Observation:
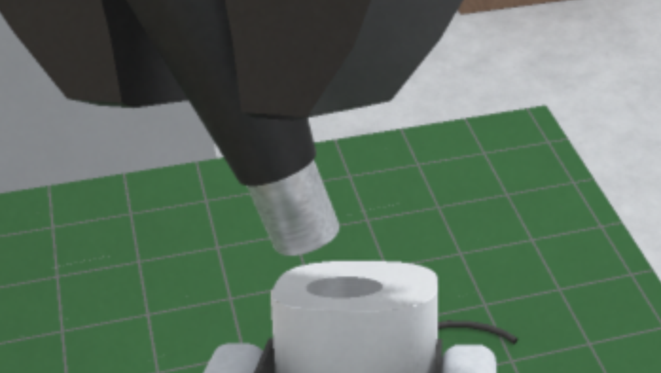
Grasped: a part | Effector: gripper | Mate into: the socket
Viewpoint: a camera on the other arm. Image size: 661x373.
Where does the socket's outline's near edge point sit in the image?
x=345, y=297

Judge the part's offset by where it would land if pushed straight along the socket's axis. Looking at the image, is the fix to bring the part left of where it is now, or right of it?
The fix is to bring it right.

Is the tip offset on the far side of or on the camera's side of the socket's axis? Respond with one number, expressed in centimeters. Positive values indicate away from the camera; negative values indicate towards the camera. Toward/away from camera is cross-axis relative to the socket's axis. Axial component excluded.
+0.10

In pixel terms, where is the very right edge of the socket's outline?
x=382, y=285

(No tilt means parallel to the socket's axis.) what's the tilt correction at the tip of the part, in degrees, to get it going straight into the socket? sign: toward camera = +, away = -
+12°

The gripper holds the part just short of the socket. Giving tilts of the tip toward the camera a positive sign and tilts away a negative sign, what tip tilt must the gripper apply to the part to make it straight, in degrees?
+12°

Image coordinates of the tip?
x=307, y=238

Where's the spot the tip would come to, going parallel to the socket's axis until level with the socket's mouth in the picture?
x=310, y=285

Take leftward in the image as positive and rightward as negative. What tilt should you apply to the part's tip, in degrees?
18°

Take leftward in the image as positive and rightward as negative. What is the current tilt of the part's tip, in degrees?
-18°

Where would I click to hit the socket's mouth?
x=344, y=286

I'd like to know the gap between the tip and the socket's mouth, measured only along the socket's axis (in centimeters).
0.59

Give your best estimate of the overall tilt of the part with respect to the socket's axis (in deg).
21
